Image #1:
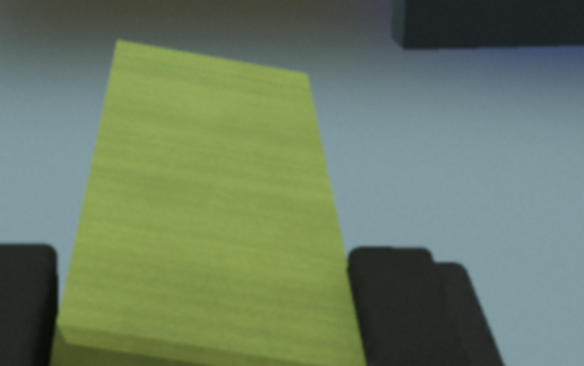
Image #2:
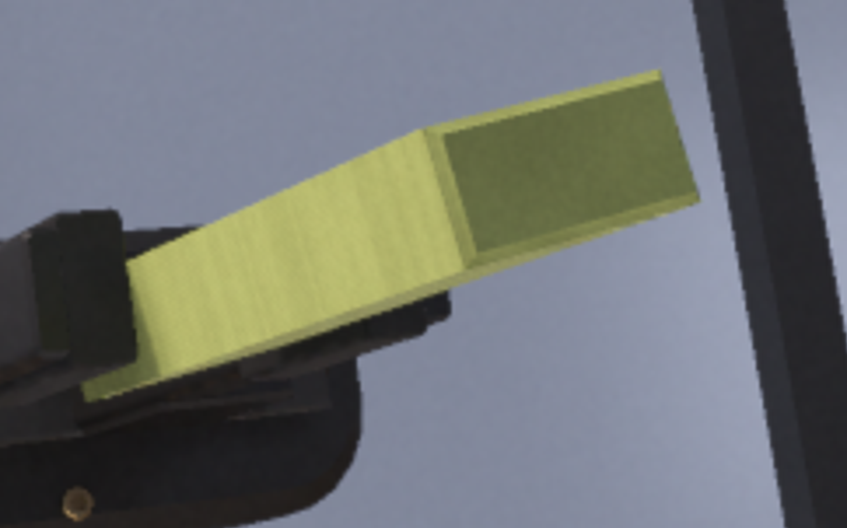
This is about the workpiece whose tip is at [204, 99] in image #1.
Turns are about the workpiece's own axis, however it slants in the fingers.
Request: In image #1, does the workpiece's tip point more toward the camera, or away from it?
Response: away
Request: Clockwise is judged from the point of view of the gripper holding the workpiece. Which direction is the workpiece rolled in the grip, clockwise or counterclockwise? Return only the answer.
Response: clockwise
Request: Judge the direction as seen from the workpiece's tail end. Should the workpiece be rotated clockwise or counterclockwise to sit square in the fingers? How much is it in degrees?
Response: counterclockwise, 9.6°
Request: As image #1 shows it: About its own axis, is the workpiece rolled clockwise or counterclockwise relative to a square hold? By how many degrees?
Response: clockwise, 9.6°
